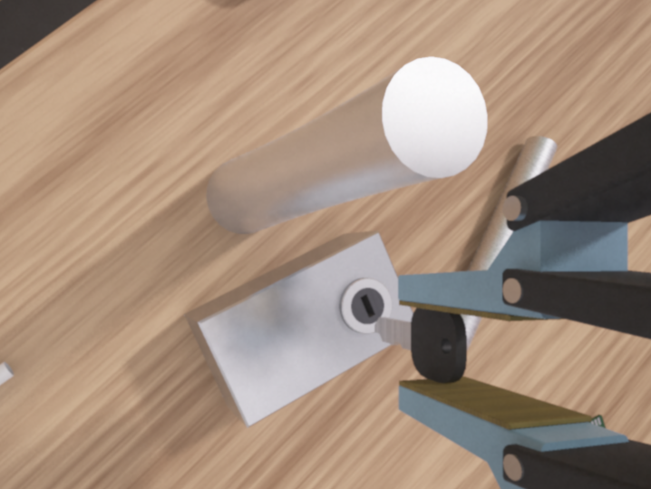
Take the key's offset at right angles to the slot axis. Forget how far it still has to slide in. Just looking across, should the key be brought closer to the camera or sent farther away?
farther away
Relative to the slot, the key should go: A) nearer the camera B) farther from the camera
B
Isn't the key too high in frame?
No
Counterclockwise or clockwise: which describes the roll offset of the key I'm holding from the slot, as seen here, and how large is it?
Clockwise, 25.2°.
